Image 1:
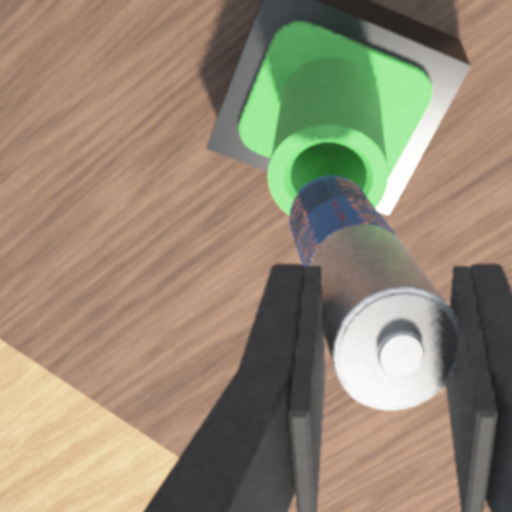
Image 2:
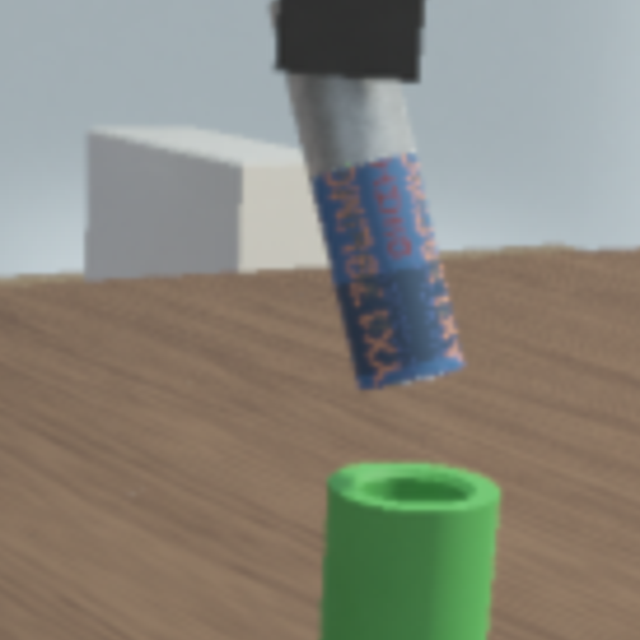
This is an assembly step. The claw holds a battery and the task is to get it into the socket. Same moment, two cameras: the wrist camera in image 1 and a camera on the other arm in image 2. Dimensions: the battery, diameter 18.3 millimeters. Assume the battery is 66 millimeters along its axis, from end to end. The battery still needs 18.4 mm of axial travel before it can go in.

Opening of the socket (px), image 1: (328, 178)
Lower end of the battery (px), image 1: (329, 215)
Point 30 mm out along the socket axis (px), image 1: (326, 252)
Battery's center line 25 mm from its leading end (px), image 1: (349, 252)
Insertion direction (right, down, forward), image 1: [-0.03, -0.51, 0.86]
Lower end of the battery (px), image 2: (411, 379)
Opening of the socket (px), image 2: (413, 485)
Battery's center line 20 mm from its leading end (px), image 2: (384, 263)
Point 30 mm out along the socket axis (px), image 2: (426, 313)
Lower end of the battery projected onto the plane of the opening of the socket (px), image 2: (404, 484)
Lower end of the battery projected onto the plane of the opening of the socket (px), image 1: (330, 172)
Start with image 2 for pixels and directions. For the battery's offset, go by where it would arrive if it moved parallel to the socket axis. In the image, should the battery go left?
No
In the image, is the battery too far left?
Yes
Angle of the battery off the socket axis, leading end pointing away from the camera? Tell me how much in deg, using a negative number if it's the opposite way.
-10
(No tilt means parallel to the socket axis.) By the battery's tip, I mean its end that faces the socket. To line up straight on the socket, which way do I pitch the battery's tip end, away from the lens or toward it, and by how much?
Away from the lens, 10°
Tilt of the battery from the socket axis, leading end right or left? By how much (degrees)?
17° right
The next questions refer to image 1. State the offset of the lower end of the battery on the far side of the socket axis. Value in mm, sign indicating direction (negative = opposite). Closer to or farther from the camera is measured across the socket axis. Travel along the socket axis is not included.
-1.7
